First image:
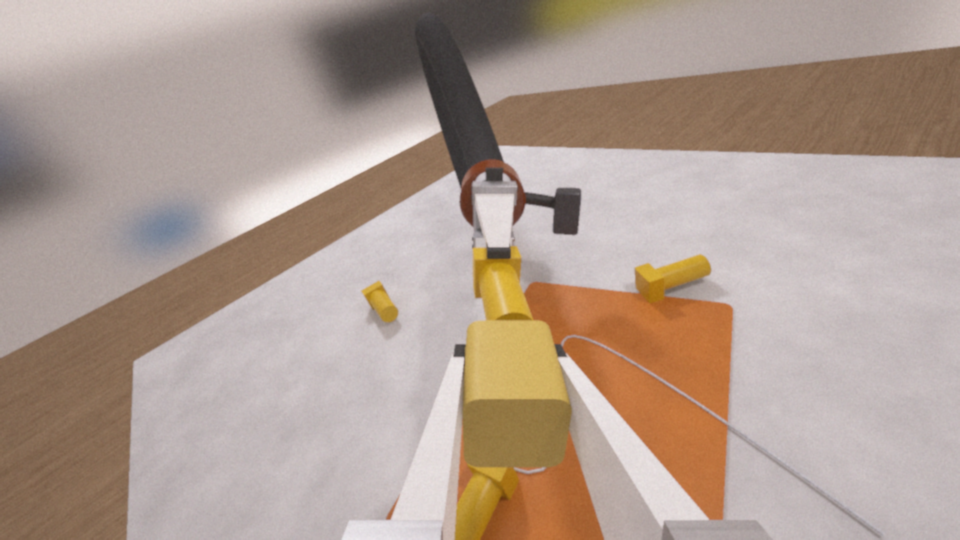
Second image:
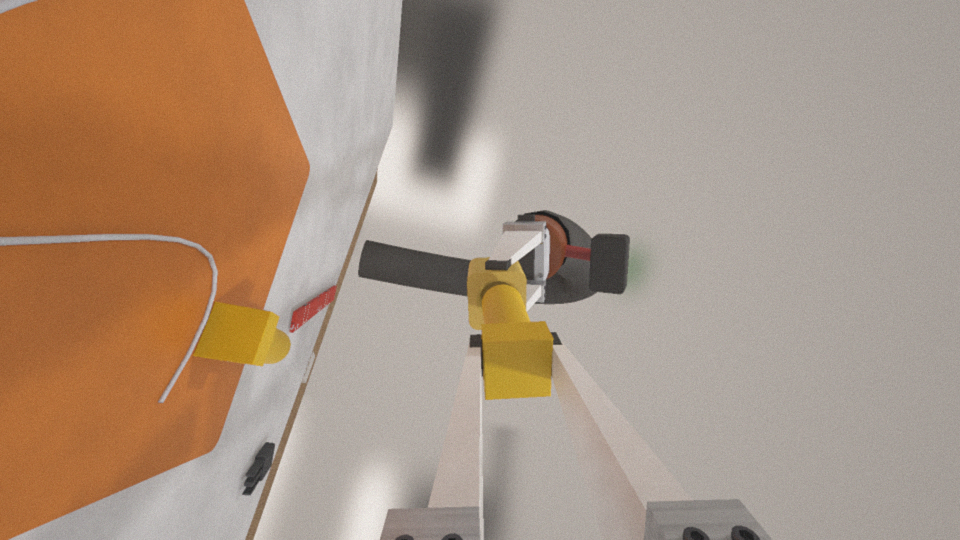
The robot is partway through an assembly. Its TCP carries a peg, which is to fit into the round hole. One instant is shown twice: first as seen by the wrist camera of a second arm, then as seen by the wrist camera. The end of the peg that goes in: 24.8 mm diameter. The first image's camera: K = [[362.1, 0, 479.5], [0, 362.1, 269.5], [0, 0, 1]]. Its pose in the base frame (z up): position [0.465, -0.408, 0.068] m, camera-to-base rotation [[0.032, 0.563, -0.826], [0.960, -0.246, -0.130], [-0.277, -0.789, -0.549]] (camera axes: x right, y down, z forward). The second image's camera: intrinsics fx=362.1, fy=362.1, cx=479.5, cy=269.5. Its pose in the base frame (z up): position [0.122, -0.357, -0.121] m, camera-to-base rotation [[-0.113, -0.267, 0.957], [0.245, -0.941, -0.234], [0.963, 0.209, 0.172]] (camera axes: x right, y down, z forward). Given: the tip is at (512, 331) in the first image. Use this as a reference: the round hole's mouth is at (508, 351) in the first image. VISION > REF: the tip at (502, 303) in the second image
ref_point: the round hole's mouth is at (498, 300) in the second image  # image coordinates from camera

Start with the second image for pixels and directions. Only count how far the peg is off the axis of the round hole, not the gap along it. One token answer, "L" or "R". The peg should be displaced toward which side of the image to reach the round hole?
L
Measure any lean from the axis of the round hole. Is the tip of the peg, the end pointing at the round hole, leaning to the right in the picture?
No
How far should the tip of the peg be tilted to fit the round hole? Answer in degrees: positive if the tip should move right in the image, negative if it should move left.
+1.5°
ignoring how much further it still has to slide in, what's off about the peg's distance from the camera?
it's too close
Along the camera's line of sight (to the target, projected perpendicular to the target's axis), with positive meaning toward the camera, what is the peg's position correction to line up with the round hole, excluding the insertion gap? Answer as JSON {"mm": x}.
{"mm": -2}
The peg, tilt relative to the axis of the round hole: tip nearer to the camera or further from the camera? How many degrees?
Nearer, 6.0 degrees
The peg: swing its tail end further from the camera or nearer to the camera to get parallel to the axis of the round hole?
Nearer
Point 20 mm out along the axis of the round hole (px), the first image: (506, 326)
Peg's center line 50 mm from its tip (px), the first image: (498, 280)
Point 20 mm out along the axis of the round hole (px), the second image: (499, 311)
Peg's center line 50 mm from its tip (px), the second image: (512, 346)
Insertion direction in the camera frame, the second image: [0.00, -0.24, 0.97]
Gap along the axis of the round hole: 13 mm
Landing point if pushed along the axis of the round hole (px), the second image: (500, 296)
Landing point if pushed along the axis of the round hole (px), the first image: (514, 348)
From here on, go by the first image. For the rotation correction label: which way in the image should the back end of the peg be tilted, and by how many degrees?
Right, 5.4°
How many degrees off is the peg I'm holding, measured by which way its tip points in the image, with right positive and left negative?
5.4°
